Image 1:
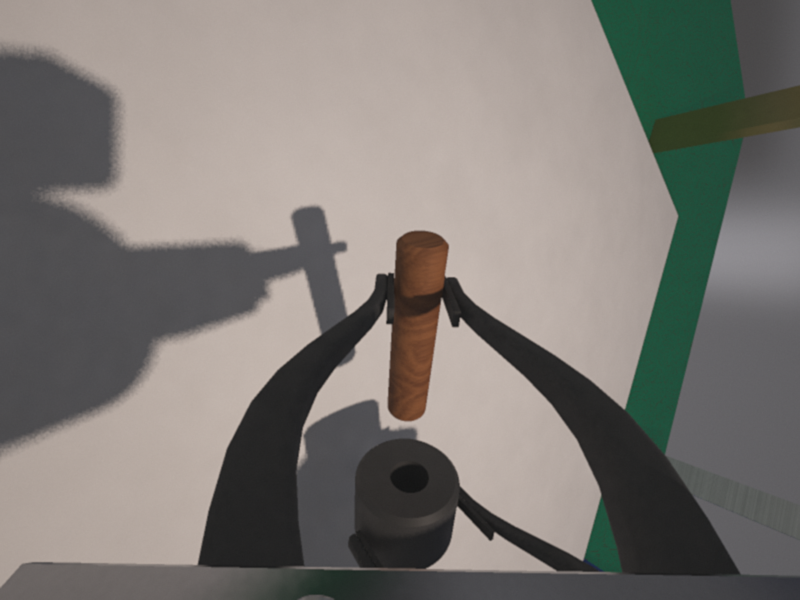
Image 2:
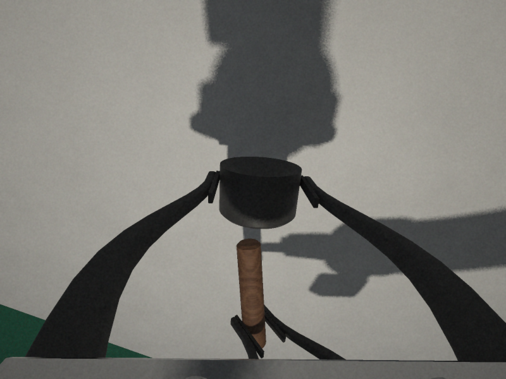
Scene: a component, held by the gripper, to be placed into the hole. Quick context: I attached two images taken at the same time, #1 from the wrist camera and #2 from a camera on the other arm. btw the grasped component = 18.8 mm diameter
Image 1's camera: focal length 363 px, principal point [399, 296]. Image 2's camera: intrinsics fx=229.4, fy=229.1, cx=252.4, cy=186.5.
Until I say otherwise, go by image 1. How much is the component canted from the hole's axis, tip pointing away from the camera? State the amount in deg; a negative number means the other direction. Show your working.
If it were straight, the component would be seen about 51° from end-on
It's seen about 40° from end-on
Its back end leans 51 - 40 = 11° toward the camera, so its tip points away from the camera
Final answer: +11
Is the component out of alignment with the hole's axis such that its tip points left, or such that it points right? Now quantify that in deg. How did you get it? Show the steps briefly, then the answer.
Tip at [406, 407]
50 mm back along its center line: [414, 326]
If it were straight, that would be at [413, 314]
The difference has a component of 1.8 px right
At about 2.36 px/mm, that's 1.8 / 2.36 = 0.8 mm
Its back end leans asin(0.8 / 50) = 1° that way, so its tip points left
Final answer: left, 1°
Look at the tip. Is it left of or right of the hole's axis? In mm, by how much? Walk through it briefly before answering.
Tip at [406, 407], hole at [409, 476]
Gap along the axis ≈ 30.8 mm
Pushed straight in, it lands at [402, 456]
Its miss has a component of 8.6 px left
Scale that way ≈ 1.99 px/mm
Offset = 8.6 / 1.99 = 4.3 mm
Final answer: left, 4.3 mm
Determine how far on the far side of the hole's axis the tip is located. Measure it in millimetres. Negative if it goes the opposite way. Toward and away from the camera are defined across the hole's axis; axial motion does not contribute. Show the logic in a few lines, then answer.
Image 1: tip at [406, 407], hole at [409, 476]
Image 2: tip at [248, 242], hole at [257, 212]
Let g be the gap along the axis, d the offset away from image 1's camera, and s the offset to the right in image 1
s ≈ -4.3 mm
In image 1 it looks 29.4 mm out along the axis: 0.67 g + 0.74 d + 0.01 s = 29.4
In image 2 it looks 23.0 mm out along the axis: 0.9 g - 0.3 d + 0.3 s = 23.0
Solving: g = 30.9 mm, d = 11.8 mm
Final answer: +11.8
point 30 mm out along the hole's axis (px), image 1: [413, 427]
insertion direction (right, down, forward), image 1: [-0.06, 0.93, 0.37]
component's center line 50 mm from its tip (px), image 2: [252, 300]
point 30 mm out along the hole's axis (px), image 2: [254, 250]
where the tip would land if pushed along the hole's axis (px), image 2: [250, 205]
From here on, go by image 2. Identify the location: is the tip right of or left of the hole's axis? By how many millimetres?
left, 5.0 mm
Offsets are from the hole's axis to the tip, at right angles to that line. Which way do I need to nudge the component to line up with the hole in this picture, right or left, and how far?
Right, 5.0 mm
